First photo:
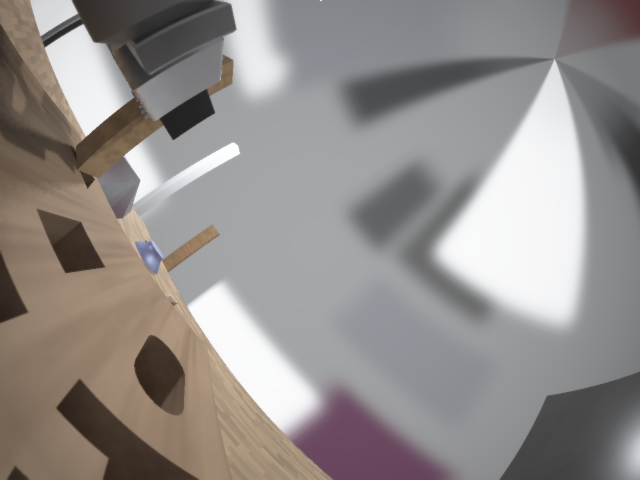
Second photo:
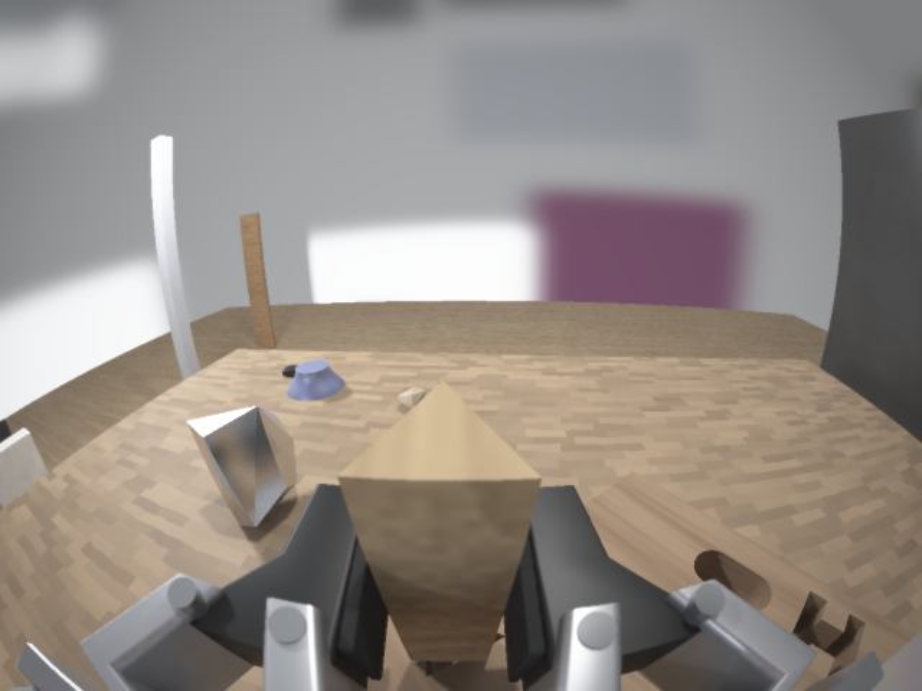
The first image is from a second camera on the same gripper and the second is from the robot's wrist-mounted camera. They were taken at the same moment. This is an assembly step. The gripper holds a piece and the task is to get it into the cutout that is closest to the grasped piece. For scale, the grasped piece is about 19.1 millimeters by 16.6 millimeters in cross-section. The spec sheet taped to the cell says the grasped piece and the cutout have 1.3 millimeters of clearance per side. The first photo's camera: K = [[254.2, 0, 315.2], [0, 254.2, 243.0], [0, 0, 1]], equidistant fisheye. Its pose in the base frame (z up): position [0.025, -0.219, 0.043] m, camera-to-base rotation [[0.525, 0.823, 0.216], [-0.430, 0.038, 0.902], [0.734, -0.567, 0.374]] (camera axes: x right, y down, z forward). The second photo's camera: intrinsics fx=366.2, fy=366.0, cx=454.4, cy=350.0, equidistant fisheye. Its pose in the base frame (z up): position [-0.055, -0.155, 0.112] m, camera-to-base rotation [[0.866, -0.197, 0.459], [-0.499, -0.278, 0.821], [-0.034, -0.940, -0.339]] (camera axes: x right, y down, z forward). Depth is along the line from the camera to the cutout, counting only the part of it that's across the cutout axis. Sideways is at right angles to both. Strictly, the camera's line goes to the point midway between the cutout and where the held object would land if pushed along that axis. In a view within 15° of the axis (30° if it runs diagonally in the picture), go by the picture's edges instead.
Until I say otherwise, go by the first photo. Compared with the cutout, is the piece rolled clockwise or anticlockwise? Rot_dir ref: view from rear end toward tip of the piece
clockwise
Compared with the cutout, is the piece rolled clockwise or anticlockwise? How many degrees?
30° clockwise
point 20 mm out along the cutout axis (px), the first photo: (121, 144)
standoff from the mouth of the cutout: 1.3 mm
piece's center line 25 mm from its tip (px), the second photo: (447, 612)
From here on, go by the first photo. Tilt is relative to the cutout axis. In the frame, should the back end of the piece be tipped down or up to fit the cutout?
down
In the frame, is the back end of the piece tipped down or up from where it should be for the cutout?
up
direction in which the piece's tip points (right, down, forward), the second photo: [0.00, 0.88, 0.48]
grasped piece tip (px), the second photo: (448, 642)
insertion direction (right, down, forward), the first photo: [-0.73, 0.57, -0.37]
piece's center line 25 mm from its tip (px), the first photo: (127, 126)
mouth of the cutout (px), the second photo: (454, 638)
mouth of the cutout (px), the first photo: (84, 170)
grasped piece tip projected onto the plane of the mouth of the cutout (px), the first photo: (81, 166)
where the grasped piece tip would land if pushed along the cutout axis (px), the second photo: (449, 644)
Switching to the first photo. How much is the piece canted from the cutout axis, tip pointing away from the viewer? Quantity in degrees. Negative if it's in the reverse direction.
6
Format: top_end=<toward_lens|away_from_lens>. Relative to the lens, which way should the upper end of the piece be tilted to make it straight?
top_end=away_from_lens
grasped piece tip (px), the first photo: (84, 164)
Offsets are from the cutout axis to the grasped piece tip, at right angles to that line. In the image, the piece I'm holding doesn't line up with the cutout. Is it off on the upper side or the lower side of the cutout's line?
upper
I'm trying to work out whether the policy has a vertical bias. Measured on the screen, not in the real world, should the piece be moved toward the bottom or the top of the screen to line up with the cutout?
Bottom
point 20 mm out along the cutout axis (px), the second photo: (450, 603)
